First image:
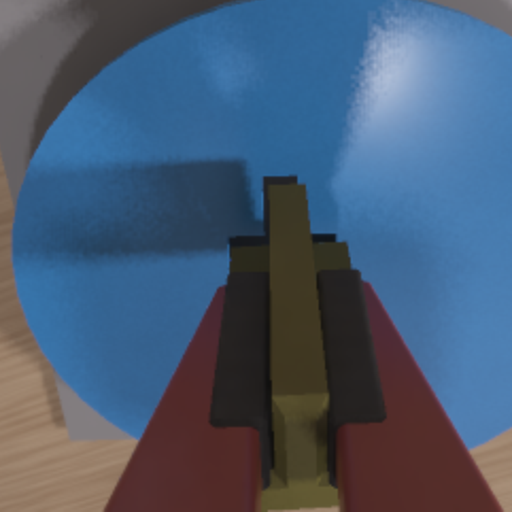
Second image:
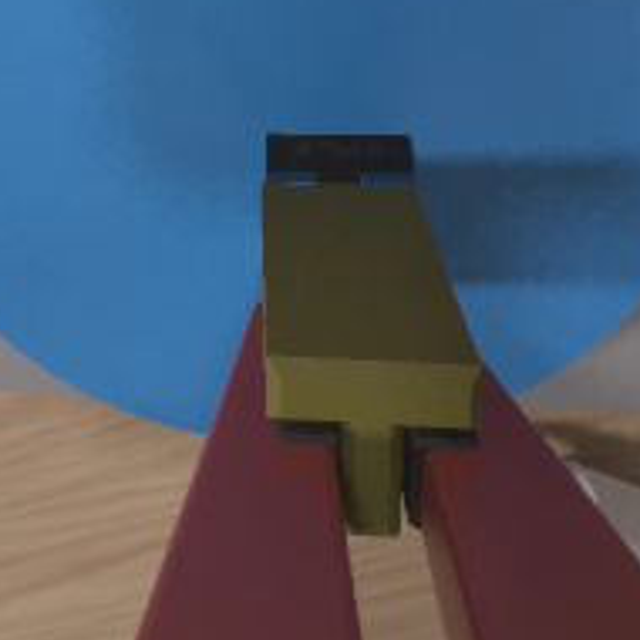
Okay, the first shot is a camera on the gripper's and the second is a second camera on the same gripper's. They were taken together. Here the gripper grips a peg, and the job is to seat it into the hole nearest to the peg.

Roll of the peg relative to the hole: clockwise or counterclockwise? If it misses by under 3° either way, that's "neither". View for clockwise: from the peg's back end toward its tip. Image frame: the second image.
neither
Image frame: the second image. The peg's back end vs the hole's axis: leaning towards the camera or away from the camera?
Towards
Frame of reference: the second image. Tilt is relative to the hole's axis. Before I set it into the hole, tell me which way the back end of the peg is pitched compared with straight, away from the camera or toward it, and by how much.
Toward the camera by 4°
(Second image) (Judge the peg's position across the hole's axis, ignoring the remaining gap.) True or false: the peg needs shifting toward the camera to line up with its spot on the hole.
True
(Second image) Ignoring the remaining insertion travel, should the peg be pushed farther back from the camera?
No.
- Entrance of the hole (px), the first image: (281, 223)
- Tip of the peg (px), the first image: (288, 225)
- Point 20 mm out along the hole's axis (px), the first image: (280, 330)
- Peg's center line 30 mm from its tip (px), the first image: (300, 444)
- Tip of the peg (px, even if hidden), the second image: (334, 245)
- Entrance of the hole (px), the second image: (340, 199)
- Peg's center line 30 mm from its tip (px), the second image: (369, 444)
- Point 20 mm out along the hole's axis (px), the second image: (366, 311)
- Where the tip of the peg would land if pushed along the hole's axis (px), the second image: (329, 222)
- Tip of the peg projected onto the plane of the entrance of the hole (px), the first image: (288, 205)
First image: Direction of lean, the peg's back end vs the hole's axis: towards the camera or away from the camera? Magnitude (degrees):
Away, 4°
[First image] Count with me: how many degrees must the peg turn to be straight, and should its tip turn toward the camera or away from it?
4 degrees, away from the camera.
